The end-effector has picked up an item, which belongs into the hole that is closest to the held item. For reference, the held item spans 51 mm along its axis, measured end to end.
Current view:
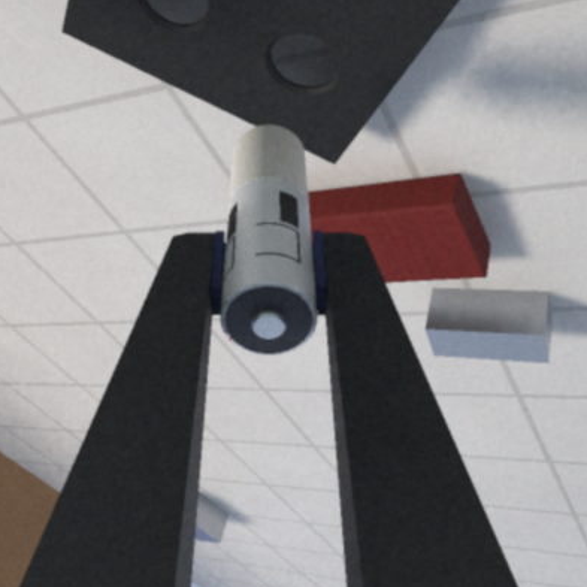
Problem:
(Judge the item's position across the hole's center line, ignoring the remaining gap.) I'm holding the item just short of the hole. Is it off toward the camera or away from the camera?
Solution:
It's off away from the camera.
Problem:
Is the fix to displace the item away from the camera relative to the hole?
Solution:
No
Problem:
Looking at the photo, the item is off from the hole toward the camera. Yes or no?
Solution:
No
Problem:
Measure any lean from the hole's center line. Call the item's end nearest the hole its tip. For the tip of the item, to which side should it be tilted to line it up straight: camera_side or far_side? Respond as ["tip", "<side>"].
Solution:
["tip", "camera_side"]
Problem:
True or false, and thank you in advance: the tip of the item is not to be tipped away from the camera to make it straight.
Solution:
True
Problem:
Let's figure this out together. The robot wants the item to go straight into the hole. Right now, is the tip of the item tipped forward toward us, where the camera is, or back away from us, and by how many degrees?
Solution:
Back away from us, 23 degrees.
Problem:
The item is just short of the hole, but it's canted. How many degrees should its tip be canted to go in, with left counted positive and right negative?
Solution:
-10°
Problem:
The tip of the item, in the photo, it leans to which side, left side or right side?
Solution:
left
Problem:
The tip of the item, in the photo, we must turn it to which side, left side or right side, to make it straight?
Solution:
right
